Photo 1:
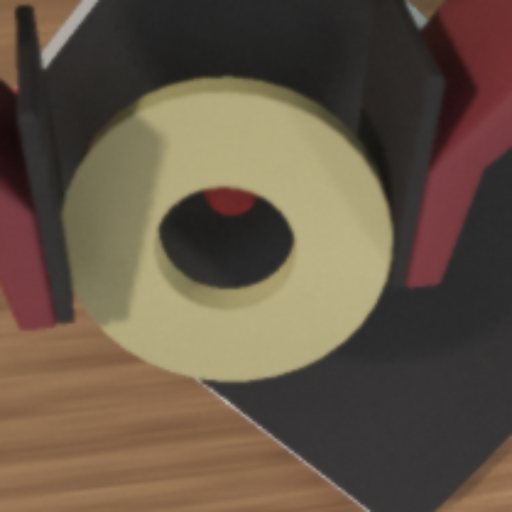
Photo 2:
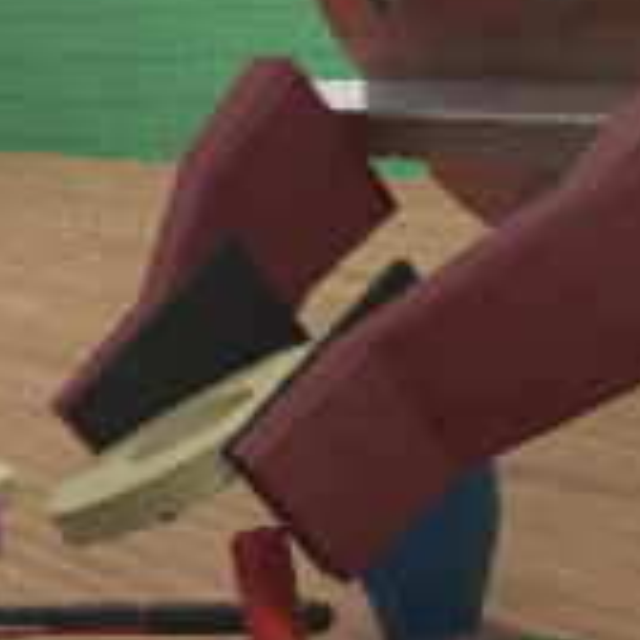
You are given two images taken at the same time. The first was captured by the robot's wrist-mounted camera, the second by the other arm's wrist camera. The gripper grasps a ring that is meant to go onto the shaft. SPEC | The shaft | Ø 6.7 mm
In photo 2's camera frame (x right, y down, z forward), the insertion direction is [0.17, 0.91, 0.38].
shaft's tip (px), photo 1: (232, 189)
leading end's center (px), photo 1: (226, 231)
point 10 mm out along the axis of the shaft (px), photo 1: (238, 204)
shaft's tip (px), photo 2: (257, 532)
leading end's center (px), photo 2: (210, 460)
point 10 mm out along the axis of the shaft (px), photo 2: (240, 444)
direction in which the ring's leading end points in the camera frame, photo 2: [0.47, 0.80, 0.36]
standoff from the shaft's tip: 0.89 cm
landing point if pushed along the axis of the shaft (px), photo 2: (226, 538)
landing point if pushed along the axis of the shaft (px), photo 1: (221, 215)
